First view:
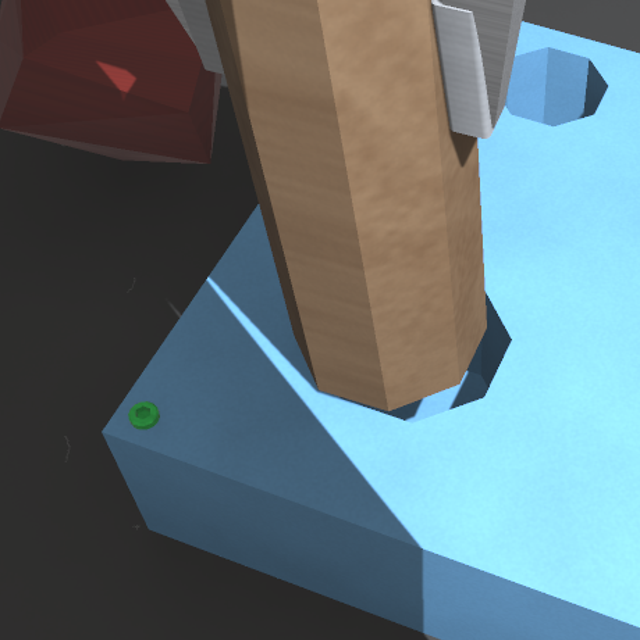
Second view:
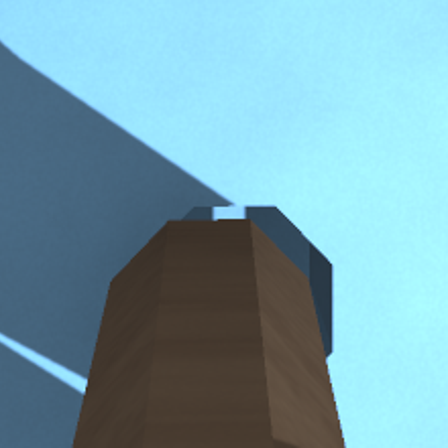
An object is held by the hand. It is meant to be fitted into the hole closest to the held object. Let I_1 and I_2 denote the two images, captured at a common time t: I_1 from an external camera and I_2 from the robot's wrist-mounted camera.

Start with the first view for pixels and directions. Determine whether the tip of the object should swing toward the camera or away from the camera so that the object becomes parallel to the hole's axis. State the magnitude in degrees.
1 deg away

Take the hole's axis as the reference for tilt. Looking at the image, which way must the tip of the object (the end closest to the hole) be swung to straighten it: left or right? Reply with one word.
left

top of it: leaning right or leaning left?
left
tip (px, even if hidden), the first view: [391, 335]
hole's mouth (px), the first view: [414, 340]
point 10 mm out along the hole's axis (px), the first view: [411, 308]
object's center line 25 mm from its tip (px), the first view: [377, 247]
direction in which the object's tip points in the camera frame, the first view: [0.01, 0.58, 0.81]
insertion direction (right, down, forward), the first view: [-0.03, 0.57, 0.82]
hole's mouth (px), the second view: [233, 310]
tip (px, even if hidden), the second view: [209, 319]
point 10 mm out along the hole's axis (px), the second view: [237, 336]
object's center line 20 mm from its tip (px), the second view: [209, 376]
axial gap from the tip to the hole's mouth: 1 mm
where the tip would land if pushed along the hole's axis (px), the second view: [209, 317]
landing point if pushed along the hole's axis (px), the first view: [391, 337]

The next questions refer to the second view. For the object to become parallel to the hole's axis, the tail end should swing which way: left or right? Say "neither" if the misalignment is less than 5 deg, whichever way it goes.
neither

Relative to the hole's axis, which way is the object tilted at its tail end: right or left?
left
